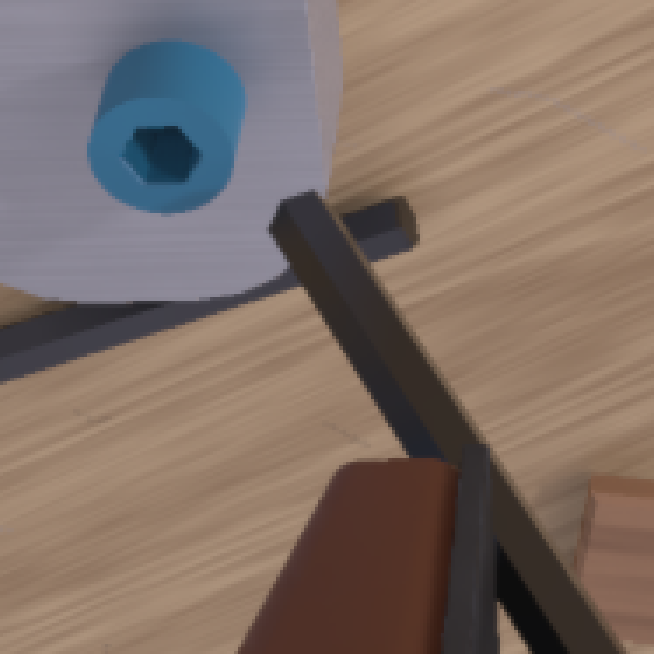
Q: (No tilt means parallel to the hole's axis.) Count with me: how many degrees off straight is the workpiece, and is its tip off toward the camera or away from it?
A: 7 degrees, away from the camera.
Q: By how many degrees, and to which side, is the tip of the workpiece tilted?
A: 26° to the left
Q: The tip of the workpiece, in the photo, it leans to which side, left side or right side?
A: left
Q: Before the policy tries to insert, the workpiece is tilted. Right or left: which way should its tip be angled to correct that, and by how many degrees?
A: Right, 26 degrees
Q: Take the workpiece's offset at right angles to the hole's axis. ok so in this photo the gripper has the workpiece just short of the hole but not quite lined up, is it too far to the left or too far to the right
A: too far to the right
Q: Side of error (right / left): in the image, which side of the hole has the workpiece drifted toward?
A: Right
